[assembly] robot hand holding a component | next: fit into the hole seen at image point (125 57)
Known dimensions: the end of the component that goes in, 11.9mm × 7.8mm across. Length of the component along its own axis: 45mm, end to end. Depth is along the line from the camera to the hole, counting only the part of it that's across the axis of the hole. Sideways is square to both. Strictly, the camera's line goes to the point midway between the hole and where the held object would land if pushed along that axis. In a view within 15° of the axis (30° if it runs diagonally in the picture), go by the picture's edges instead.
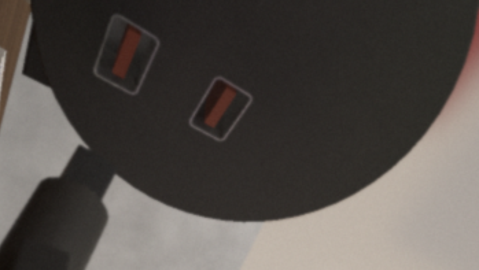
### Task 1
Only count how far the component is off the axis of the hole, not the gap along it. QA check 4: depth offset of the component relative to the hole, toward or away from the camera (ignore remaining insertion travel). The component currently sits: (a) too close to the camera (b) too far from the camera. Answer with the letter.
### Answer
b

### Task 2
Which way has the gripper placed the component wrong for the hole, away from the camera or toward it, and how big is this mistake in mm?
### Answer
Away from the camera, 14 mm.

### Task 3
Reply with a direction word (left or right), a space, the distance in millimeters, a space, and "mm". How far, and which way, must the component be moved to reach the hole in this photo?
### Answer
right 2 mm

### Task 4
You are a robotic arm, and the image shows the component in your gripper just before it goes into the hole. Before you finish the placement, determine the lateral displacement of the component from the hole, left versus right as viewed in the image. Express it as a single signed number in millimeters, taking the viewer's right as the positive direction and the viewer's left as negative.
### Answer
-2 mm

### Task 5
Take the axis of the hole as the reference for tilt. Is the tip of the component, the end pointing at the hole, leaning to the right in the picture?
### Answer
Yes
